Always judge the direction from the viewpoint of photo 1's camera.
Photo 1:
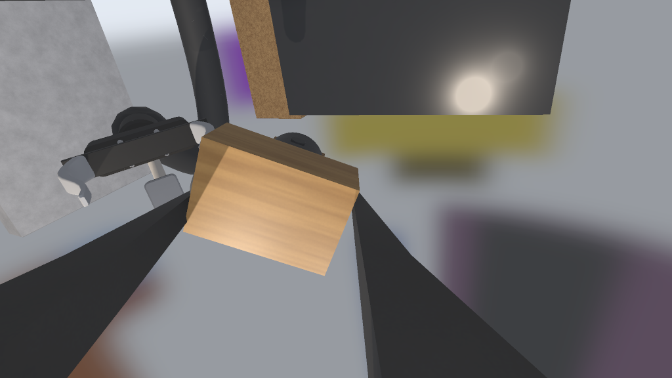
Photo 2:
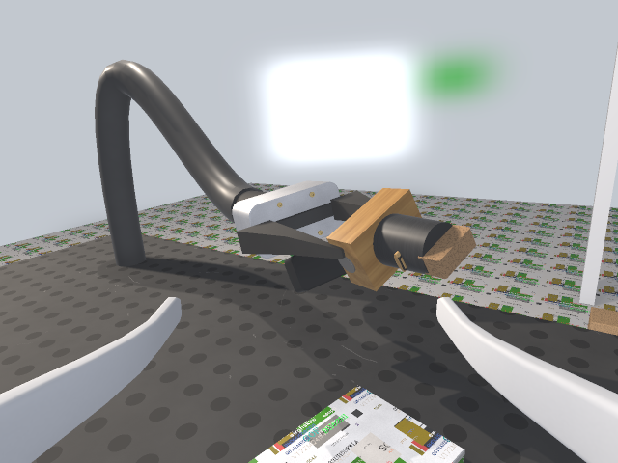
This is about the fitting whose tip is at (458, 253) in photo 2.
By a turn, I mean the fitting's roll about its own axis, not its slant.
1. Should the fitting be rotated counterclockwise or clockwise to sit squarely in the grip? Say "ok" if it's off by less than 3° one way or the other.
counterclockwise
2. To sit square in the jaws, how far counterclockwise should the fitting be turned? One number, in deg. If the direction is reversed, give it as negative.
19
